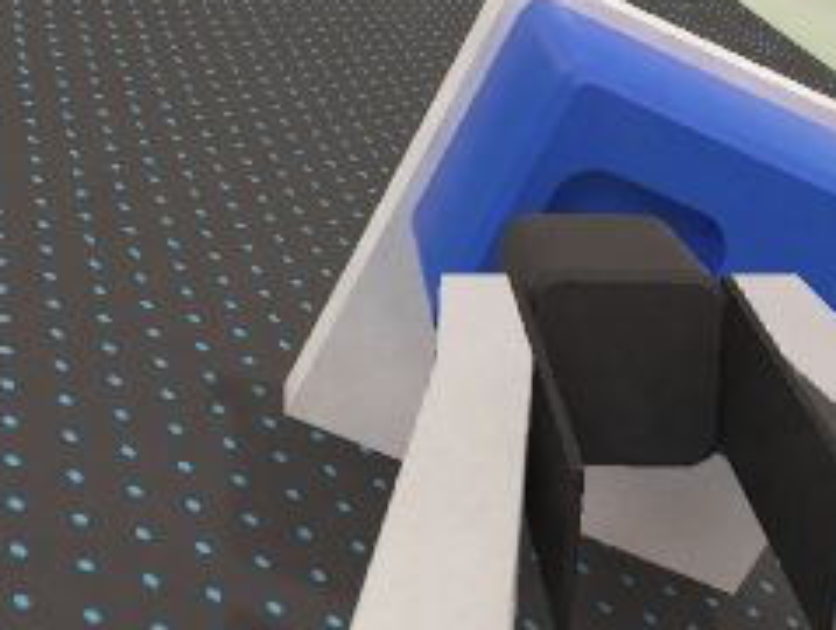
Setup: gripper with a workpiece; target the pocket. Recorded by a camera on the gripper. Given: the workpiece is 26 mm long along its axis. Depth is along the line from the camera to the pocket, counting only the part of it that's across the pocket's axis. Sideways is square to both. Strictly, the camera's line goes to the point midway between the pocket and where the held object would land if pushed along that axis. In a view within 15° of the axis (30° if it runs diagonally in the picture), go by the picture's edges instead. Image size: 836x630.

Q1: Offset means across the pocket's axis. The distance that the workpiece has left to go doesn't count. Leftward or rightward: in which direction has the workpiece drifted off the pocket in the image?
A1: Leftward
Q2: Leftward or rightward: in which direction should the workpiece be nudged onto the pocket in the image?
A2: Rightward
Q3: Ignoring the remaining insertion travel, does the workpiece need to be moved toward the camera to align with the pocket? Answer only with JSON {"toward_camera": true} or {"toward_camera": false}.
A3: {"toward_camera": false}
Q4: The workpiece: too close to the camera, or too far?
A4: Too close
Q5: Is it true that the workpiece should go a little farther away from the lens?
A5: Yes
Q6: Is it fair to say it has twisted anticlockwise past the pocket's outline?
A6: Yes
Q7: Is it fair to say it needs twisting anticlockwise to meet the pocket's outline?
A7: No
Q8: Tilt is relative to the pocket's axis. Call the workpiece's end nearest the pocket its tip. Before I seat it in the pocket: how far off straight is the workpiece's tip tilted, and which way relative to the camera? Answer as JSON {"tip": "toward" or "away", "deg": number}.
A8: {"tip": "away", "deg": 11}
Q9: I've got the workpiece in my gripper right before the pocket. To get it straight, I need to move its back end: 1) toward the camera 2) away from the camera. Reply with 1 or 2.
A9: 2
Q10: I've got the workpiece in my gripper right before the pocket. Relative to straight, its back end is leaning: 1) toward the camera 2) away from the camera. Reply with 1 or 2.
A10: 1
